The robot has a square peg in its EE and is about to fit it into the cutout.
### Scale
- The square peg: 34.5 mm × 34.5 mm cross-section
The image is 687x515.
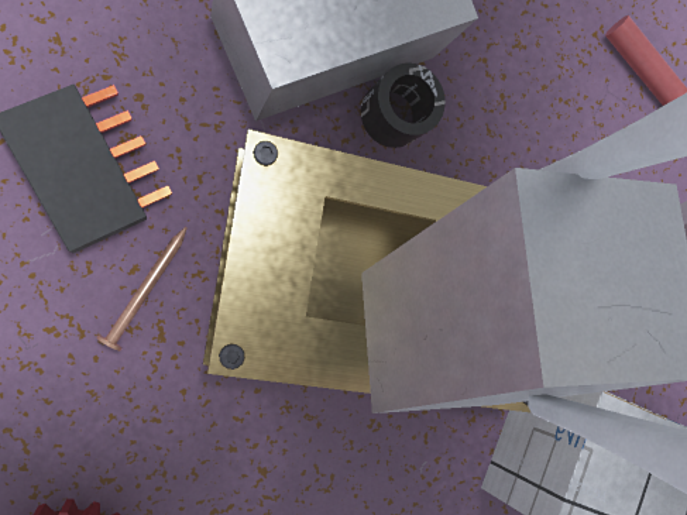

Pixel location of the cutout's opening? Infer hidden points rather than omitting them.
(373, 266)
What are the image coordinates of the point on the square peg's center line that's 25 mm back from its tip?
(481, 322)
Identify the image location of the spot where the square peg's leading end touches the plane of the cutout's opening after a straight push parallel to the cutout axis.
(392, 333)
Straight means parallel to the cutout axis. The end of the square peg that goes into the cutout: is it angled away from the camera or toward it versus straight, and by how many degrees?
Toward the camera, 5°
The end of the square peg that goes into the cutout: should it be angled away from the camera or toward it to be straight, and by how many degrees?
Away from the camera, 5°
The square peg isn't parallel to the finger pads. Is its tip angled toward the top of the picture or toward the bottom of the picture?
Down
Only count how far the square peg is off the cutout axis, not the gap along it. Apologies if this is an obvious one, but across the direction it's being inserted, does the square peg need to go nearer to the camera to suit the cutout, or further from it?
nearer
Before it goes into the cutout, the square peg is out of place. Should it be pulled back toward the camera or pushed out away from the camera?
Pulled back
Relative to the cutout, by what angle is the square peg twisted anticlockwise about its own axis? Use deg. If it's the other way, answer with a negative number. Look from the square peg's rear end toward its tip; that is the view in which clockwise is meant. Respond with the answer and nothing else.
9
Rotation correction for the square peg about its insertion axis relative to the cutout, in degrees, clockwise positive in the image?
+9
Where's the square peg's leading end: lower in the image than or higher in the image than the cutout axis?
Lower
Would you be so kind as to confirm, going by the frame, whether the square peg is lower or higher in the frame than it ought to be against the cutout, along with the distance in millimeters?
Lower, 19.5 mm
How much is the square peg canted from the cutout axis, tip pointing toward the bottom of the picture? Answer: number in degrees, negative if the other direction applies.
13
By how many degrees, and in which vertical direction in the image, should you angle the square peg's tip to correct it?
13° up
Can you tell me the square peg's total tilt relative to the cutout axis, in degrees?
14
